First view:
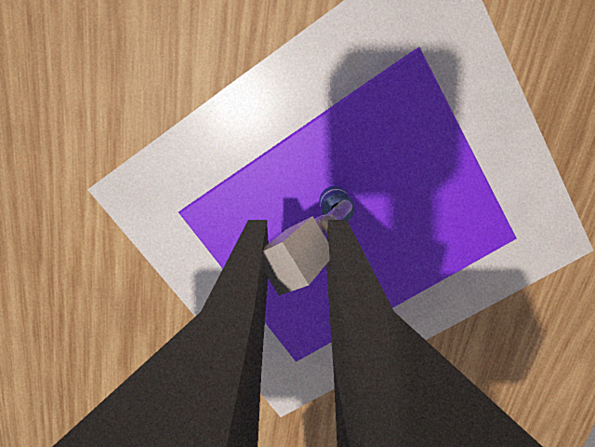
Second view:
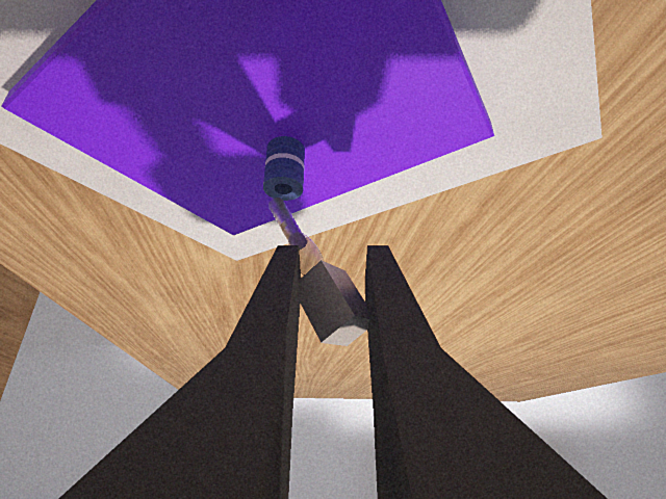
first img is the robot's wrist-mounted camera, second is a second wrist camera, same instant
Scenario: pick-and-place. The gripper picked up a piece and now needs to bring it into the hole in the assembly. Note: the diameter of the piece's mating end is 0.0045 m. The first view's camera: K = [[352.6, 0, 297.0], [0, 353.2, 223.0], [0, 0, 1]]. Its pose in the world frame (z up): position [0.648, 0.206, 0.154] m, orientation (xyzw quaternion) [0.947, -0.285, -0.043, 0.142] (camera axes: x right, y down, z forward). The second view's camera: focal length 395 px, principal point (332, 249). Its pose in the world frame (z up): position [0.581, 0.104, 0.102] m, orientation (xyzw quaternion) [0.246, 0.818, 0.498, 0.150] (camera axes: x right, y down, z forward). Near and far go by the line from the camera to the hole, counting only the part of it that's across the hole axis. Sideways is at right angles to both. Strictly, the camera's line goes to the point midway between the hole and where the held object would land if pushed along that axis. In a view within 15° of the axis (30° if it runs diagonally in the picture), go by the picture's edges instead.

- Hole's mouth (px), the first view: (338, 209)
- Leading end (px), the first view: (346, 205)
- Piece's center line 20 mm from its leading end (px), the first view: (322, 229)
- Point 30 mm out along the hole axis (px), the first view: (350, 238)
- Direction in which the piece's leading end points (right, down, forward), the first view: [0.46, -0.38, 0.80]
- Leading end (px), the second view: (275, 203)
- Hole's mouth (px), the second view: (283, 189)
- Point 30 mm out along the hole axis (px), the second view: (276, 287)
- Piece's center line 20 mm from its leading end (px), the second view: (305, 254)
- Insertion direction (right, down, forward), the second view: [0.00, -0.89, 0.46]
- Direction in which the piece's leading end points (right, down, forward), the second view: [-0.46, -0.72, 0.52]
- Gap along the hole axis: 3 mm
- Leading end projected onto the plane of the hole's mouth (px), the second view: (276, 193)
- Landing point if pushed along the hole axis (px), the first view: (344, 203)
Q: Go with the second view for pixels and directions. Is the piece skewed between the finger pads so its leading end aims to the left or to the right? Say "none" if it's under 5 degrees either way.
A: Left
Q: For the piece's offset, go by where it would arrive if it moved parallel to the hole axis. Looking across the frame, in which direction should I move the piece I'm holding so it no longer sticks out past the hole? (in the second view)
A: To the right.
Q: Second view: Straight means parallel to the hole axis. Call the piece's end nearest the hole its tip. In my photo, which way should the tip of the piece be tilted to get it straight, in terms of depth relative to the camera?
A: Toward the camera
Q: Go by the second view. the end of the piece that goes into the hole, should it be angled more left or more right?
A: right
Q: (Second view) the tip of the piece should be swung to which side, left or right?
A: right
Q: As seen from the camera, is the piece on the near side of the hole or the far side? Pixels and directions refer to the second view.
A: far
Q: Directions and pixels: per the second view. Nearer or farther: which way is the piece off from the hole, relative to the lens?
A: Farther
